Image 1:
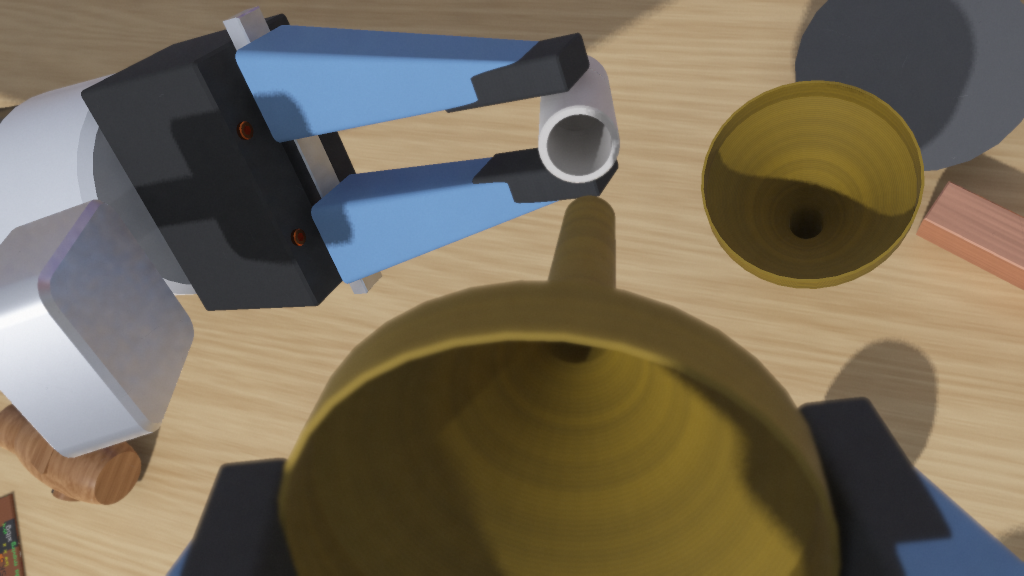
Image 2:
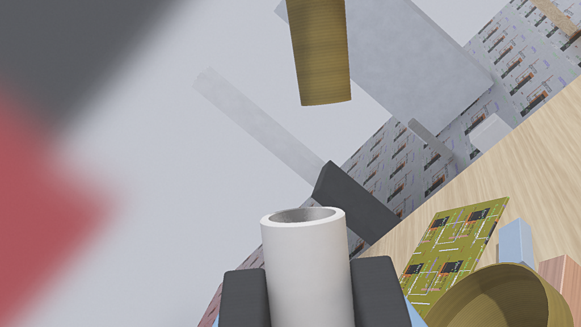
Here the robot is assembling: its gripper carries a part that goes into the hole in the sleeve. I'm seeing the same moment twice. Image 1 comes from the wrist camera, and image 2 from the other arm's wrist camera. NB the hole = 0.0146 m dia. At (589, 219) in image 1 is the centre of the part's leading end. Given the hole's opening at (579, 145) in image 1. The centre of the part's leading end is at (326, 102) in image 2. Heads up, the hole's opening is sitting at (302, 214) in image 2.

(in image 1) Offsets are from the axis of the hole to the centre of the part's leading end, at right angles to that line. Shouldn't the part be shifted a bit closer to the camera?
Yes
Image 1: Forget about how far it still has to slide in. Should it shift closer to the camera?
Yes
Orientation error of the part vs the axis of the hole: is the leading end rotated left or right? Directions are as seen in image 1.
Right
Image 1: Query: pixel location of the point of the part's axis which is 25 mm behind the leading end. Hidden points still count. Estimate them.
(582, 279)
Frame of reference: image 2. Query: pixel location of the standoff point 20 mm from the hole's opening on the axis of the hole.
(292, 121)
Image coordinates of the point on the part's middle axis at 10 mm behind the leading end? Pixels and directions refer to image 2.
(320, 53)
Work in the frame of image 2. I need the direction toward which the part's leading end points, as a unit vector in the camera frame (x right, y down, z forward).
[0.12, 0.98, 0.18]
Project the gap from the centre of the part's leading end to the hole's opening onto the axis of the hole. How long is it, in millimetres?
23.2 mm
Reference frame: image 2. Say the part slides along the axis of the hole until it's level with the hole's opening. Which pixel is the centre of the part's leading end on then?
(336, 211)
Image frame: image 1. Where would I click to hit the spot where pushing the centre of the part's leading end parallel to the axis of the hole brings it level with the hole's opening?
(586, 175)
